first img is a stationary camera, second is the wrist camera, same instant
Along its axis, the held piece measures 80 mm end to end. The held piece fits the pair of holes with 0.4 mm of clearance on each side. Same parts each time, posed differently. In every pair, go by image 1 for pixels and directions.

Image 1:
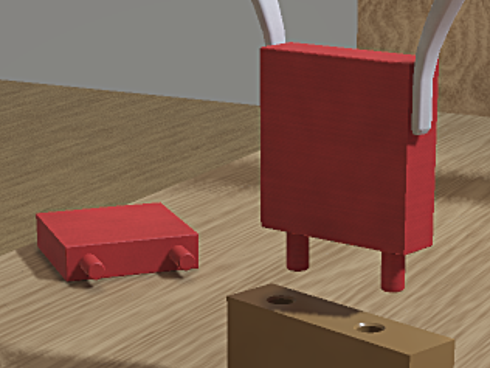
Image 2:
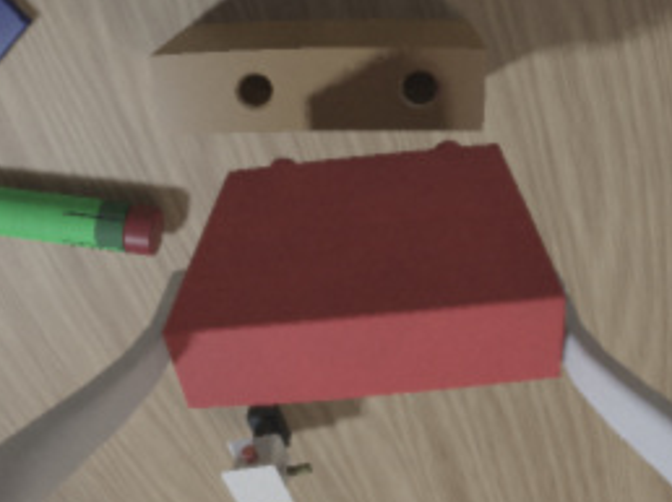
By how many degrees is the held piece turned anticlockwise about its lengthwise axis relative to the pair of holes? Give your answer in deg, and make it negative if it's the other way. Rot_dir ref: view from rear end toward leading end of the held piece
+6

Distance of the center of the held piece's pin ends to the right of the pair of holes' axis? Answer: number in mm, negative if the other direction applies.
+6.9

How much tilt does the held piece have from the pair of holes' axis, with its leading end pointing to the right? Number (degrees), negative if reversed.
0

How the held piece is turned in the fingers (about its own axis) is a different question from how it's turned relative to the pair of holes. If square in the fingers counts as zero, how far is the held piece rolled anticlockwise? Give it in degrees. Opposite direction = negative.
+6

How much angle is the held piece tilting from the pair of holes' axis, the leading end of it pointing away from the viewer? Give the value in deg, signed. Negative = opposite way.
-1

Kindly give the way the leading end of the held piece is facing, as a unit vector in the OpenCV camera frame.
[0.01, 0.93, 0.36]

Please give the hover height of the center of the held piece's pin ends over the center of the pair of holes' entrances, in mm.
7.1 mm

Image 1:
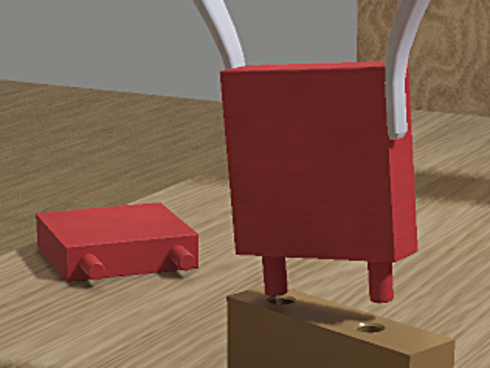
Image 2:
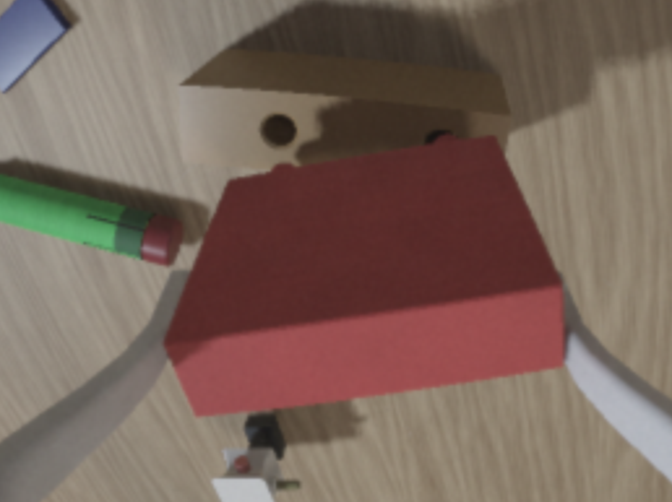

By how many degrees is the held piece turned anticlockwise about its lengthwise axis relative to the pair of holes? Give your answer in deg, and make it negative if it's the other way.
+14

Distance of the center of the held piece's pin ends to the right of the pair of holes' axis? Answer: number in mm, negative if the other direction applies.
+1.3

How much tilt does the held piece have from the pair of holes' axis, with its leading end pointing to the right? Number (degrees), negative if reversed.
+5

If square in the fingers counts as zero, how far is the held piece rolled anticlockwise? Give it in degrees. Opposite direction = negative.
+10

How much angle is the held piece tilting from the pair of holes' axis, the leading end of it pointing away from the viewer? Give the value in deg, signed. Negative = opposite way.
-4

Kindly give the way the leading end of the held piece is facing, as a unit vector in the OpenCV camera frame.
[0.08, 0.95, 0.31]

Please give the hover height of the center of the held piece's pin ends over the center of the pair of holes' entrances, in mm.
4.4 mm

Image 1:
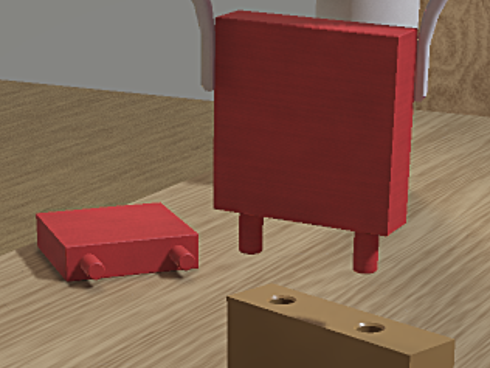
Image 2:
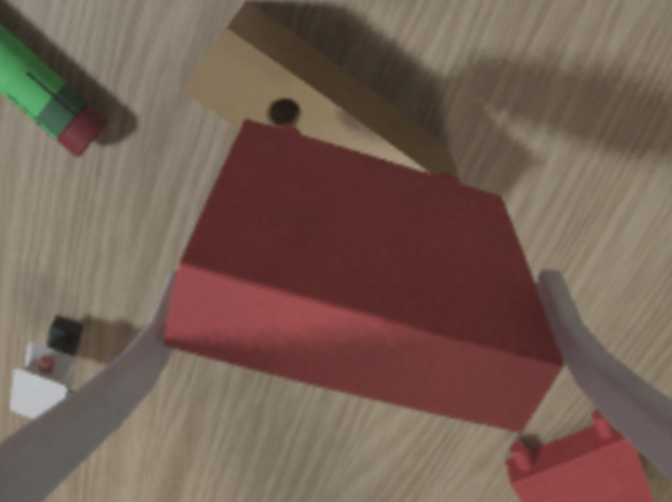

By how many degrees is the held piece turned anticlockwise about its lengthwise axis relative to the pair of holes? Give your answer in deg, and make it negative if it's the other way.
+20

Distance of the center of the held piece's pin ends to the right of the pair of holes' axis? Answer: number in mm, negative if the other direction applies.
-6.2

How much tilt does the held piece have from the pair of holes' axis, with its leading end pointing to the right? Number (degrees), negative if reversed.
-1

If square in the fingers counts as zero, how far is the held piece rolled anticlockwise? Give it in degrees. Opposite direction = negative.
-18

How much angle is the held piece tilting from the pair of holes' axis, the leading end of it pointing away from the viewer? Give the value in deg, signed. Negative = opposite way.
+2

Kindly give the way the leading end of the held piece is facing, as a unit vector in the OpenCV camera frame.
[-0.02, 0.91, 0.41]

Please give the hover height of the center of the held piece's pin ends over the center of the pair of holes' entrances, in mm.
21.1 mm

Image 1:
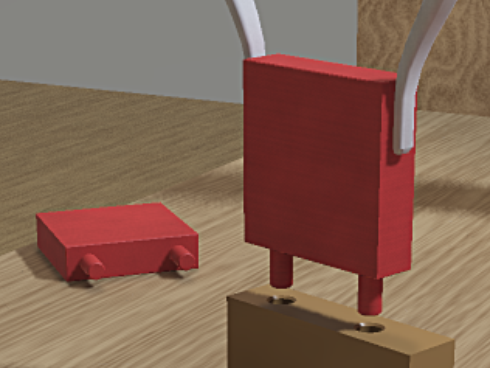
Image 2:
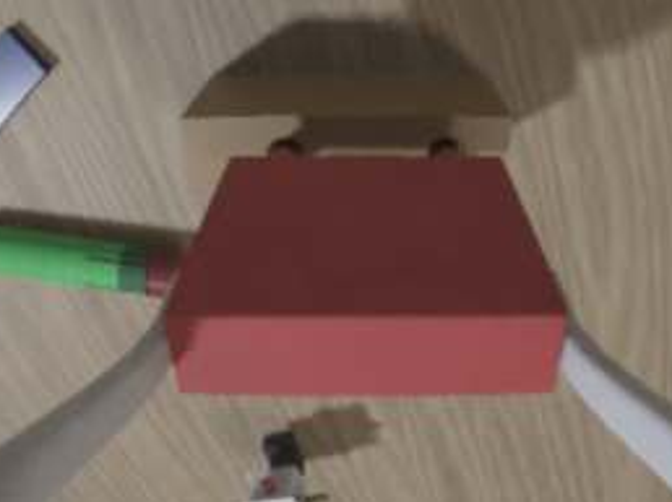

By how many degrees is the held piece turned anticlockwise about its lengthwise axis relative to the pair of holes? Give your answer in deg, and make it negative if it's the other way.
0

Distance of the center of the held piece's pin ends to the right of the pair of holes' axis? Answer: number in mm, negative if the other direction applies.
0.0

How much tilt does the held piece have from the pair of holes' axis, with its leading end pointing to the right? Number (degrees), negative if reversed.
0

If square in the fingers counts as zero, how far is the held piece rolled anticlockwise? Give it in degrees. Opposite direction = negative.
0

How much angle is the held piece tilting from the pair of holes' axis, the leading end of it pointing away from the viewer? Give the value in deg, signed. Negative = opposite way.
0

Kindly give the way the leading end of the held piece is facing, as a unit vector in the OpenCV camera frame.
[0.01, 0.92, 0.38]

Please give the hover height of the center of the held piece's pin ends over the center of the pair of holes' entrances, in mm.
5.3 mm
